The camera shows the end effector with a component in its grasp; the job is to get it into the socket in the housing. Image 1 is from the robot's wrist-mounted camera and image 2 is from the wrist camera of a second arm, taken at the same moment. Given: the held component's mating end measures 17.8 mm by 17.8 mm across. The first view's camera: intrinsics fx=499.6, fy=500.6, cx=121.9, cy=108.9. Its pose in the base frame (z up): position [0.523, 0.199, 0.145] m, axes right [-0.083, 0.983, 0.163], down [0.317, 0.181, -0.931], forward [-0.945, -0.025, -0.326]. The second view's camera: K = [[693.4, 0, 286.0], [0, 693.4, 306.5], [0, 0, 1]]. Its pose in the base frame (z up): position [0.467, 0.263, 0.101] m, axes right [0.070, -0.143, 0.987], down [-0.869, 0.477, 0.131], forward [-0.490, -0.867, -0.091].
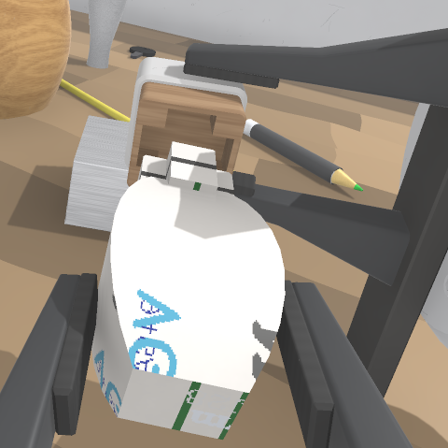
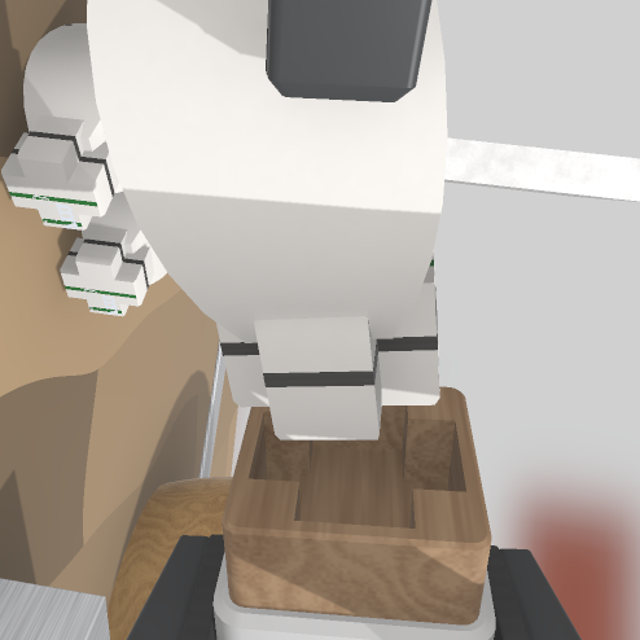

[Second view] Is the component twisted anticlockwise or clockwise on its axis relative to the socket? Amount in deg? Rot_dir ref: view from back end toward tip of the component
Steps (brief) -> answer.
Across its tip, its midline runs from (250, 381) to (434, 377)
Matched to the socket, that would run from (248, 384) to (433, 374)
So it's rolled about 4° clockwise
=> 4° clockwise

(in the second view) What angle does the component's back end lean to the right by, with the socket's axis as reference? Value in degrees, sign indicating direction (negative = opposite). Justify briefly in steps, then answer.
Tip at (339, 379)
20 mm back along its center line: (312, 167)
If it were straight, that would be at (342, 165)
The difference has a component of 30.5 px to the left
At about 12.91 px/mm, that's 30.5 / 12.91 = 2.4 mm
Its back end leans asin(2.4 / 20) = 7° that way, so its tip points to the right
=> -7

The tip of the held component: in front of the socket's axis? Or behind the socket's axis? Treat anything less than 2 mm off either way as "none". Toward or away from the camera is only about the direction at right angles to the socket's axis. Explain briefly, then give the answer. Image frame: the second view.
The second view: tip at (339, 379), socket at (356, 448)
The first view: tip at (182, 179), socket at (184, 152)
Let g be the gap along the axis, d the offset away from the second view's camera, and s the offset to the right in the second view
s ≈ -1.8 mm
In the second view it looks 6.0 mm out along the axis: 0.77 g + 0.64 d + 0.01 s = 6.0
In the first view it looks -0.5 mm across the axis (right is positive): -0.98 d + 0.18 s = -0.5
Solving: g = 7.7 mm, d = 0.2 mm
=> none

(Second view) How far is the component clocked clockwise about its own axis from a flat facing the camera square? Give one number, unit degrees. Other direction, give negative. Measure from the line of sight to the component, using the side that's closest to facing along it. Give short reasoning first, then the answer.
Across its tip, its midline runs from (250, 381) to (434, 377)
Square to the camera, that would run from (247, 390) to (432, 368)
So it's rolled about 10° clockwise
=> +10

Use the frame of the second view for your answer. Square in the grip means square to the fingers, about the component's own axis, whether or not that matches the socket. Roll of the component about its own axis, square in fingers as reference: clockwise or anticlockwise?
Clockwise

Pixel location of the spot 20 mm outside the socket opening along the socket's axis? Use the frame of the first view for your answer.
(185, 206)

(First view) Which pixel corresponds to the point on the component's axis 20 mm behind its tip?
(181, 253)

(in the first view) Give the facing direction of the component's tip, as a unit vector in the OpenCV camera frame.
[0.11, -0.51, 0.85]

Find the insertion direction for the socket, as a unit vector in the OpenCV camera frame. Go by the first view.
[0.10, -0.40, 0.91]

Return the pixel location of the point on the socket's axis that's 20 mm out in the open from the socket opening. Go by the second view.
(362, 258)

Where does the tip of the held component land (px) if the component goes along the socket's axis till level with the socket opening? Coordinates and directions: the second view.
(338, 446)

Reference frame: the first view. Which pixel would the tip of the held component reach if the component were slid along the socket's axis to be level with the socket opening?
(182, 159)
